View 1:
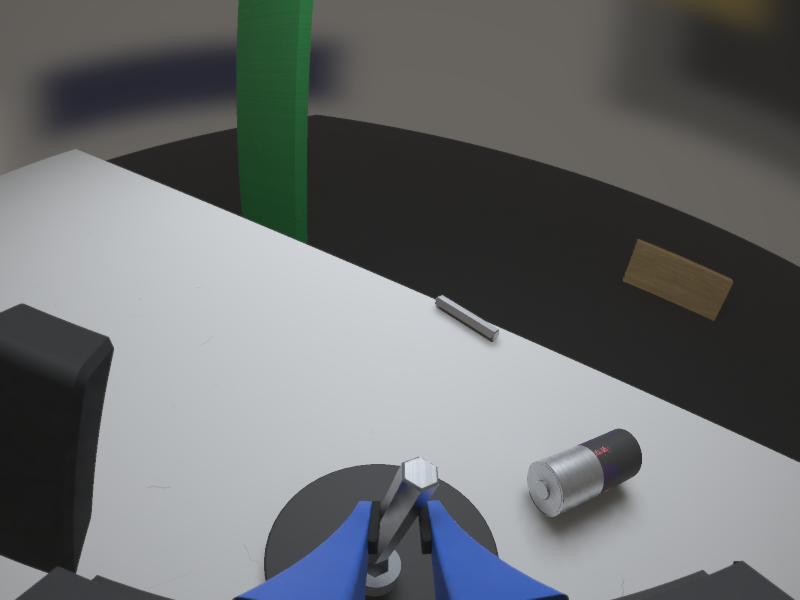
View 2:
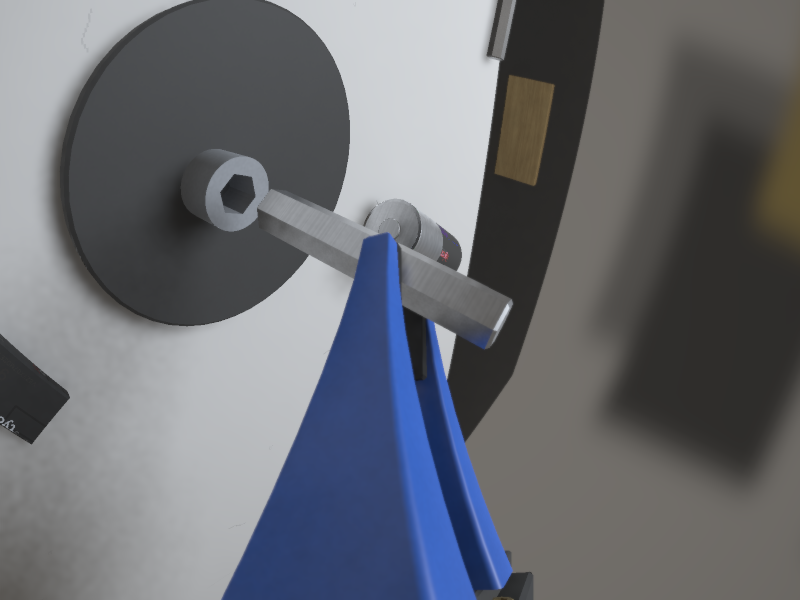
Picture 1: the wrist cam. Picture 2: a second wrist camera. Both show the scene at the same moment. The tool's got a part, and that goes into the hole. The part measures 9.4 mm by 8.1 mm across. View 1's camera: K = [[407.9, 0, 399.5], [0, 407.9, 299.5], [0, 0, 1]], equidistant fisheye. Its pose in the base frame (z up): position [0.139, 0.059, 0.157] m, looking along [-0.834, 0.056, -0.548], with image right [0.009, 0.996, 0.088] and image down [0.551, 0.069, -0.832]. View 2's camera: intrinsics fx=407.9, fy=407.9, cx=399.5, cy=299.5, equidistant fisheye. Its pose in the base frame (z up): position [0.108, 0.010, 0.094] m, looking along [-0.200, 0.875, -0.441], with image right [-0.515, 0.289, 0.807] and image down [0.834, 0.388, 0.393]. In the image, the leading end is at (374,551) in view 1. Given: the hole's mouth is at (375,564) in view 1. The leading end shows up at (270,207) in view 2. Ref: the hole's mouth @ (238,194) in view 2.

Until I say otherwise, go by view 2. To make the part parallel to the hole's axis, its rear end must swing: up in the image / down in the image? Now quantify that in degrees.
Up, 3°
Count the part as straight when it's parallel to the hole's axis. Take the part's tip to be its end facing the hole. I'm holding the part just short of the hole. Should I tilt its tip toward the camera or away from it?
Away from the camera.
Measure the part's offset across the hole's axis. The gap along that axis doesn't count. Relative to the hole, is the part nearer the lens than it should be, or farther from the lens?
Nearer
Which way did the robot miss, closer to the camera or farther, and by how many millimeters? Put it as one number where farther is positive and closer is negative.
-1 mm
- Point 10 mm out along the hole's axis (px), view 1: (376,554)
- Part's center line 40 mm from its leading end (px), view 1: (408,493)
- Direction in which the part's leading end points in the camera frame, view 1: [-0.25, 0.81, 0.53]
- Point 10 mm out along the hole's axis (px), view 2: (264,205)
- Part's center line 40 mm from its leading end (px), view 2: (448,297)
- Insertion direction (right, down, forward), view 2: [-0.81, -0.39, 0.44]
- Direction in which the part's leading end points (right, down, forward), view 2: [-0.84, -0.45, 0.29]
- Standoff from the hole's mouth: 13 mm
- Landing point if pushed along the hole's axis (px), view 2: (235,193)
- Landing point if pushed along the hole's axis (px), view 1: (372,564)
